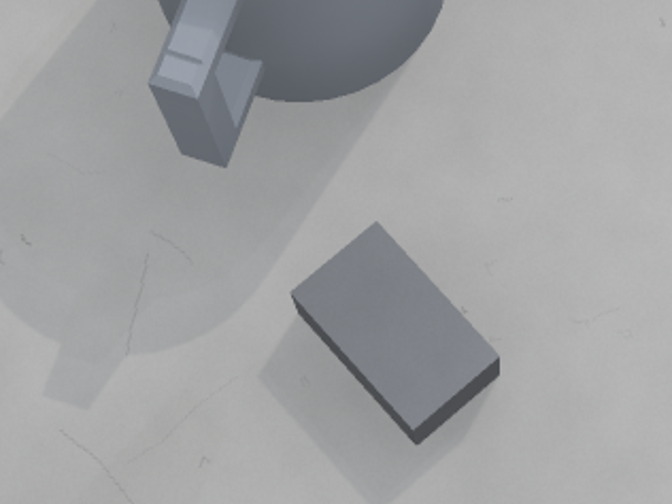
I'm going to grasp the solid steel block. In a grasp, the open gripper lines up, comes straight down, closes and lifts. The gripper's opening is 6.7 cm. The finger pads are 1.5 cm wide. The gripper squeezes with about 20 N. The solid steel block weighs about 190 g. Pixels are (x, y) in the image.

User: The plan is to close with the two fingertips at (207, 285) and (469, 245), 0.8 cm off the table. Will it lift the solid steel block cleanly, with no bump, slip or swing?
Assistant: No.
